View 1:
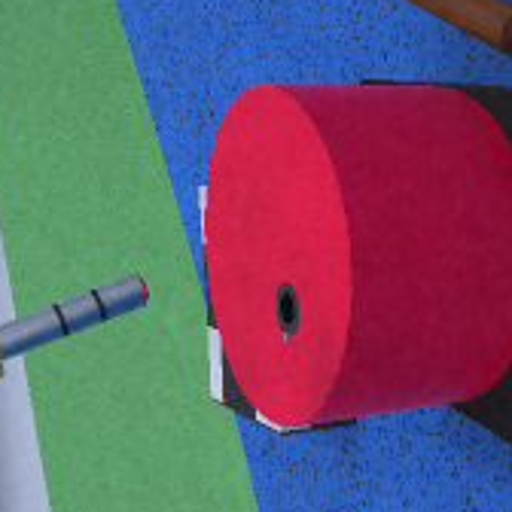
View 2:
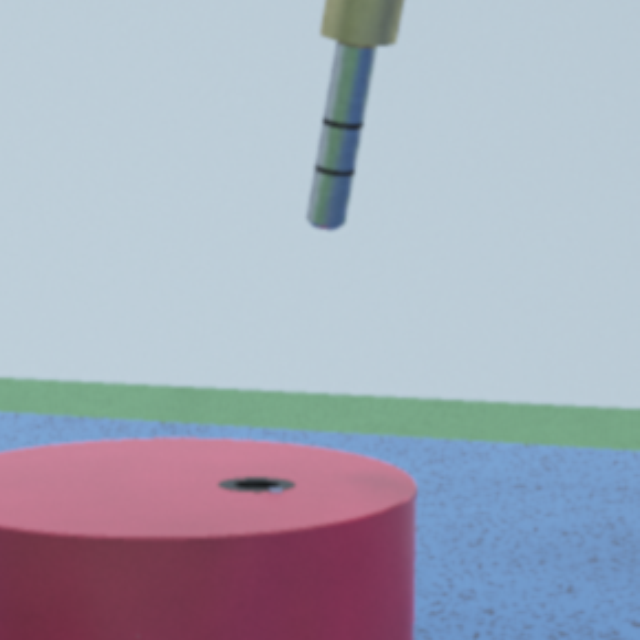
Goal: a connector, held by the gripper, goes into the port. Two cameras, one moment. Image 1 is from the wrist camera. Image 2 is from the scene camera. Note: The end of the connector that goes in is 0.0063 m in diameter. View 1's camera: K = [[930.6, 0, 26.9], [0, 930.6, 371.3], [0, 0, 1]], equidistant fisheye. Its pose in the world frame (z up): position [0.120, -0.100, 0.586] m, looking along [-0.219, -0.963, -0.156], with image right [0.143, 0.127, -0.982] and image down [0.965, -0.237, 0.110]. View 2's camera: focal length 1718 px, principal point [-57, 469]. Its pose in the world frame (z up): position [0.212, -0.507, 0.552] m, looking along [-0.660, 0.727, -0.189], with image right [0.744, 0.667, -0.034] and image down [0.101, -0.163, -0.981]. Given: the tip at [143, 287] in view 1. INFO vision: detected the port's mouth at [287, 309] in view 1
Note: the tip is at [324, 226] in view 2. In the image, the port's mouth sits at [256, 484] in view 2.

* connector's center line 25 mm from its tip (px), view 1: [18, 336]
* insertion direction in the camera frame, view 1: [0.98, -0.11, 0.16]
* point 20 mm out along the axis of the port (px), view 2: [256, 357]
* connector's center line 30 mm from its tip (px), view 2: [358, 38]
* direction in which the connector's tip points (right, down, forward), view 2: [-0.08, 0.91, 0.42]
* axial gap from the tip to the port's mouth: 38.7 mm
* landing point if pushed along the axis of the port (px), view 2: [323, 461]
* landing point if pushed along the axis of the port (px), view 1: [328, 271]
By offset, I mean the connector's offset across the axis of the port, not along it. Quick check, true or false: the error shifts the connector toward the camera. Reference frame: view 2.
False
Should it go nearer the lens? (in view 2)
Yes
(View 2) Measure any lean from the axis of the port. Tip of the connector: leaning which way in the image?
Left
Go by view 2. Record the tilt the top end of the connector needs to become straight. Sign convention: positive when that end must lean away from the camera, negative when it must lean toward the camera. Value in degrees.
12°
